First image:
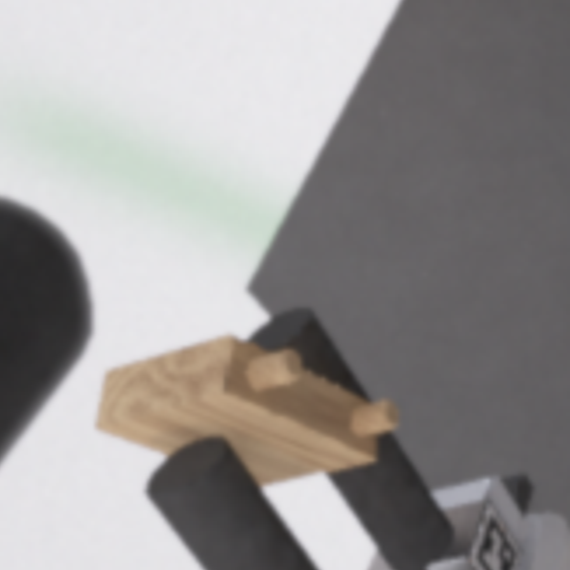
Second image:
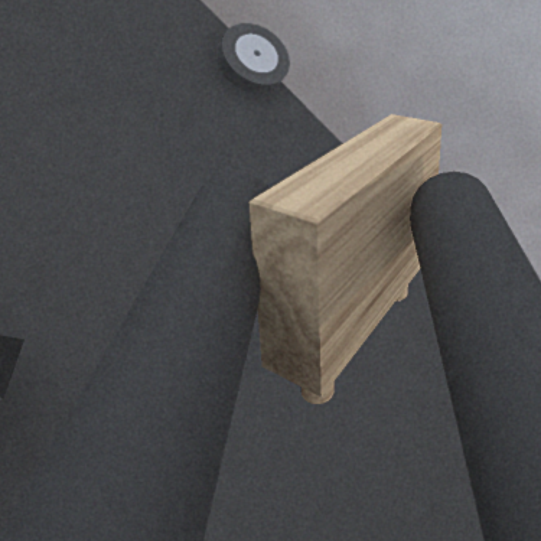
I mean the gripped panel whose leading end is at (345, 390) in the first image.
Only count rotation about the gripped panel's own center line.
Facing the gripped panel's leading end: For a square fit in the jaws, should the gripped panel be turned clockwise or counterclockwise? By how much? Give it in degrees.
clockwise, 31.1 degrees
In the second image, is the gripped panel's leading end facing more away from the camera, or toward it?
away
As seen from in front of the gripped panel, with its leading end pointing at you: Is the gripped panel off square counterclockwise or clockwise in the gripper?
counterclockwise
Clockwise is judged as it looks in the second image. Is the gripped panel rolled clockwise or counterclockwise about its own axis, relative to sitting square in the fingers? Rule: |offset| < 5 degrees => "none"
clockwise
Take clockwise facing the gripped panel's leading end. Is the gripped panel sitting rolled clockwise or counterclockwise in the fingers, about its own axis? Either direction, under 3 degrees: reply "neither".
counterclockwise
